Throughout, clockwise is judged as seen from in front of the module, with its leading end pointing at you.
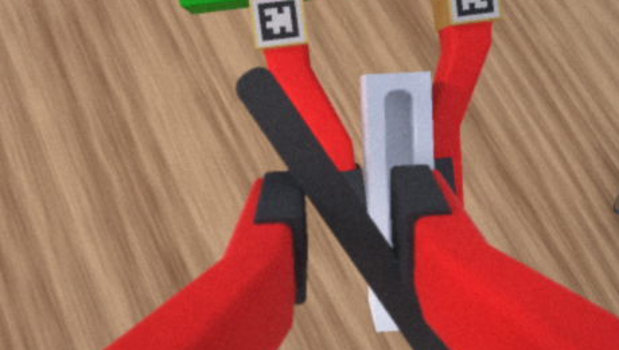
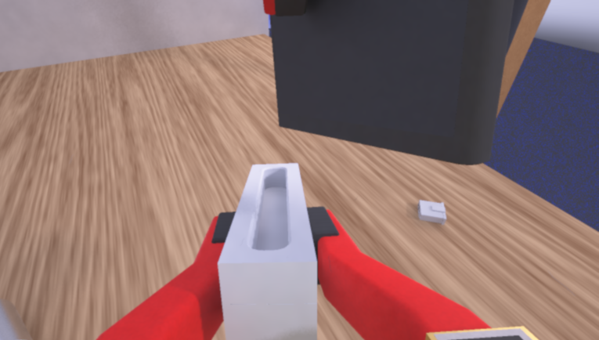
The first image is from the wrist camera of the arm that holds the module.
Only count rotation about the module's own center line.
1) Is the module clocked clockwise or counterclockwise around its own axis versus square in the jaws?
Clockwise
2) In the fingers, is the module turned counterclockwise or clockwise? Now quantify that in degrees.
Clockwise, 32 deg
